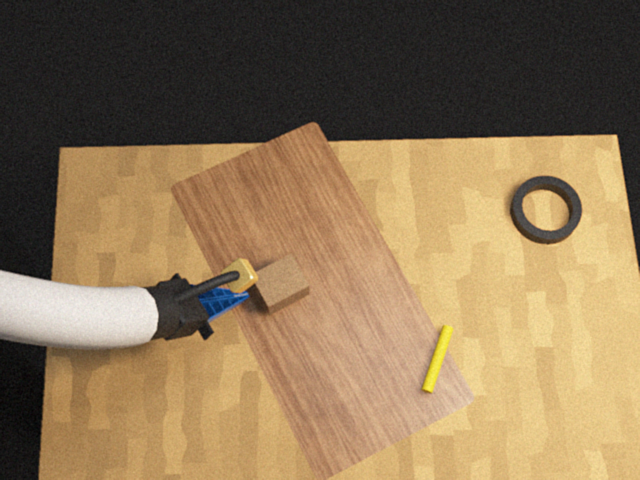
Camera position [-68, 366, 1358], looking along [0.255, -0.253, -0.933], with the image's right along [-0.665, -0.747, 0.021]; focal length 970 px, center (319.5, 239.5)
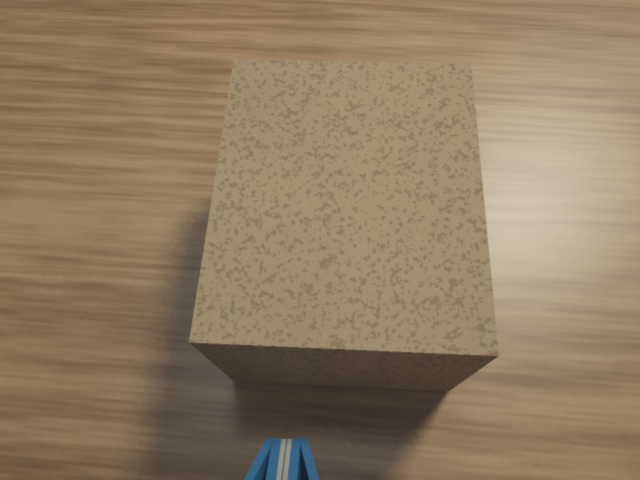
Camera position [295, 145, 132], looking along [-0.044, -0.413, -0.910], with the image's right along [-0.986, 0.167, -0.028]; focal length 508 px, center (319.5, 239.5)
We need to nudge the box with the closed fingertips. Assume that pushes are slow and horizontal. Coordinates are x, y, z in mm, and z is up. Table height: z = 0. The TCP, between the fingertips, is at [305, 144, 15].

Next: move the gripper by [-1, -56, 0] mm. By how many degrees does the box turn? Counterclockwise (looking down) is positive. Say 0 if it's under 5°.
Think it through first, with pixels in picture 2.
The push goes from [288, 474] to [261, 237].
In picture 2, it goes mostly up.
The center of mass is at [345, 231]. Projected to the push's height, it's at [344, 242].
The push's line passes left of the center of mass.
Pushing up, left of the center of mass, turns it clockwise.
Answer: -33

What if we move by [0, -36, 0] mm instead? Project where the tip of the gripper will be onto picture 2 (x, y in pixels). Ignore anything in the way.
[267, 313]

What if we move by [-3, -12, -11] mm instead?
[298, 415]
